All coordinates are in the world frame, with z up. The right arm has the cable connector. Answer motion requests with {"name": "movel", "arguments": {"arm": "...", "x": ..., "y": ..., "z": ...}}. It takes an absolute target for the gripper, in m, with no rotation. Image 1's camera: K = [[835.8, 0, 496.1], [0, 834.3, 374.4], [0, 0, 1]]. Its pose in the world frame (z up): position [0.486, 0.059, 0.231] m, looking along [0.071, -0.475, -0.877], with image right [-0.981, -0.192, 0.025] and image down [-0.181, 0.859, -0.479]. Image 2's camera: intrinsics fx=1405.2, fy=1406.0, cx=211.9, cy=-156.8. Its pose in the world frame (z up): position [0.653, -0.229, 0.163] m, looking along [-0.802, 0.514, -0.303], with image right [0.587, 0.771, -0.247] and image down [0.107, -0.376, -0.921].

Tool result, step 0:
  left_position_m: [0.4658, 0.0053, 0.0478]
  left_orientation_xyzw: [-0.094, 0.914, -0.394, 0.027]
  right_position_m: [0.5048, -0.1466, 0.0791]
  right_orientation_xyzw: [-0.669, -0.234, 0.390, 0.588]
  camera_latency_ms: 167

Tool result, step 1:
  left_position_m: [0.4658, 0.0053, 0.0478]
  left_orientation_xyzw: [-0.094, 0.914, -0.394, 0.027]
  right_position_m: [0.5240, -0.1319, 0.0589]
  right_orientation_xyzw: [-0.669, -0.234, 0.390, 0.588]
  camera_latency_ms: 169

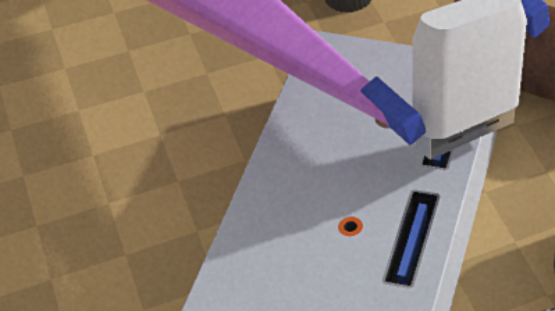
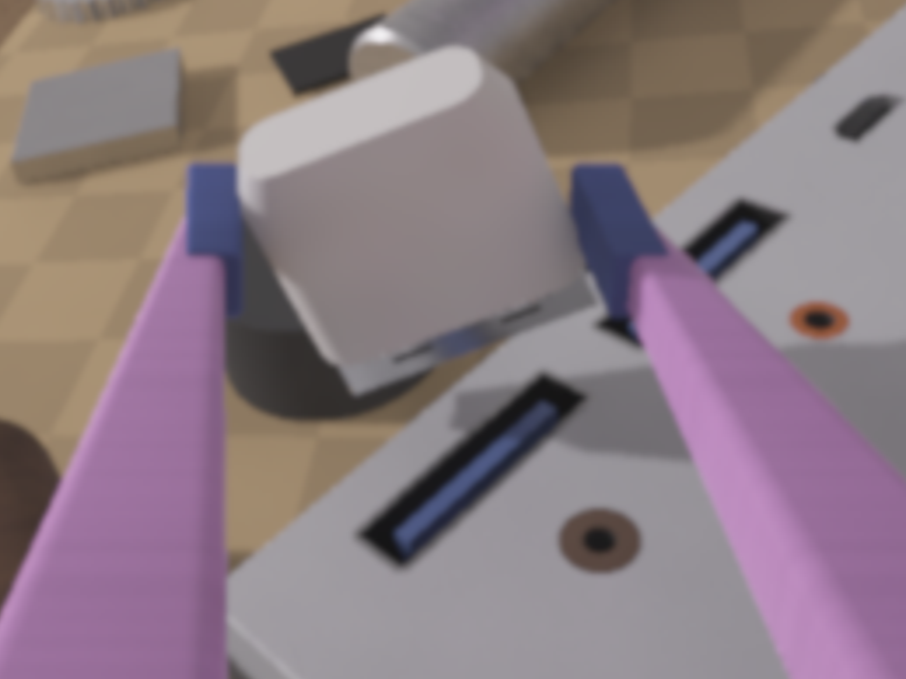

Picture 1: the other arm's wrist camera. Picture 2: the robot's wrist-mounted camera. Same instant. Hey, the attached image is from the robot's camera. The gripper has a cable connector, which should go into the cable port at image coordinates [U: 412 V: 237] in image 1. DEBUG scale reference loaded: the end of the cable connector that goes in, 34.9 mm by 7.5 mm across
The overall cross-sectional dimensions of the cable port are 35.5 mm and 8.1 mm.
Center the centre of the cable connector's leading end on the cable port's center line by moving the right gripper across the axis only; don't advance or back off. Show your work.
Now at [0.5240, -0.1319, 0.0589]
Move by [0.0091, 0.0358, 0.0000]
x: 0.5240 + 0.0091 = 0.5331
y: -0.1319 + 0.0358 = -0.0961
z: 0.0589 + 0.0000 = 0.0589
=> {"name": "movel", "arguments": {"arm": "right", "x": 0.5331, "y": -0.0961, "z": 0.0589}}
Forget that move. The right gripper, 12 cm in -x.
{"name": "movel", "arguments": {"arm": "right", "x": 0.4040, "y": -0.1319, "z": 0.0589}}
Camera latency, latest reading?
169 ms
